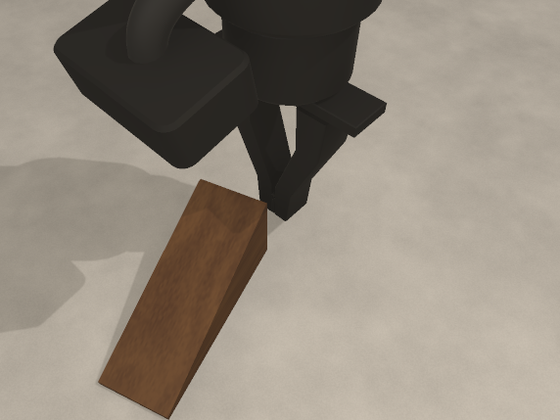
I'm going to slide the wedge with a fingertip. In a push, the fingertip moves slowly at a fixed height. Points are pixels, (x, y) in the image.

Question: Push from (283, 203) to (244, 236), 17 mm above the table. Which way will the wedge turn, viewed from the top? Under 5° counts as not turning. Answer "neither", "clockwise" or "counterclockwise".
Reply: neither
